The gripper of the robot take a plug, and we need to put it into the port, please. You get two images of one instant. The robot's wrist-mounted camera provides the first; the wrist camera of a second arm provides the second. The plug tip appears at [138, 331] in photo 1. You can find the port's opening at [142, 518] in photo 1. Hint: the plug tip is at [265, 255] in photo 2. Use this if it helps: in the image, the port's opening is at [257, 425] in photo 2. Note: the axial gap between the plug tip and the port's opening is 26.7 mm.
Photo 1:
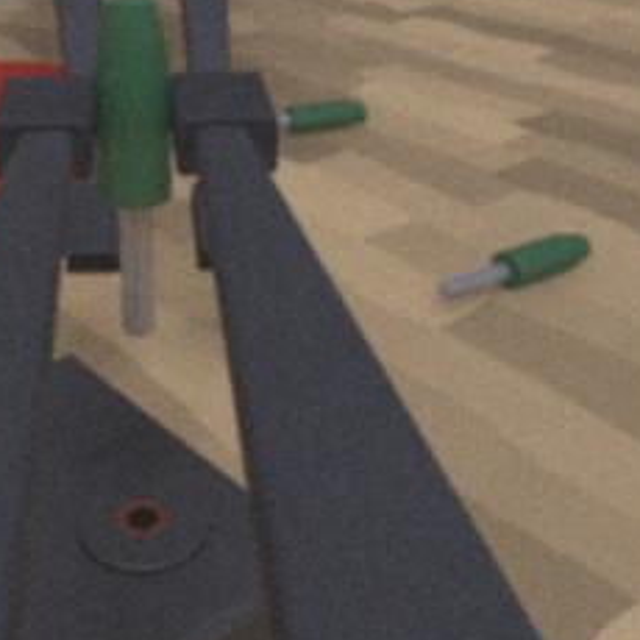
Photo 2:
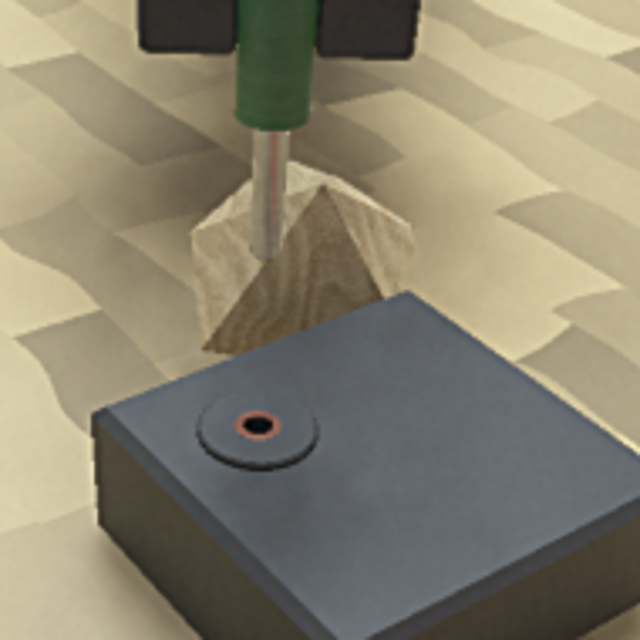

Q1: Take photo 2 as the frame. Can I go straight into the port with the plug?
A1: Yes. It's lined up and straight, so push it straight in.
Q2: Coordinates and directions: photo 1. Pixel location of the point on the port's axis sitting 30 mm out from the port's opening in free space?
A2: [137, 307]
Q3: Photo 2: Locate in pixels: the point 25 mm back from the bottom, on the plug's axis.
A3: [275, 52]
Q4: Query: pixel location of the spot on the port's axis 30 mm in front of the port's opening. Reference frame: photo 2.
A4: [267, 230]
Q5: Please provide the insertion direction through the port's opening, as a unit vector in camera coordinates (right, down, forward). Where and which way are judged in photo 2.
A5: [-0.02, 0.69, 0.73]
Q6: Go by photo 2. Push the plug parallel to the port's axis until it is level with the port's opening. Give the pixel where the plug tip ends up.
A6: [257, 425]
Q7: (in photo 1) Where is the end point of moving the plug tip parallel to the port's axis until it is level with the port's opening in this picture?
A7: [143, 518]
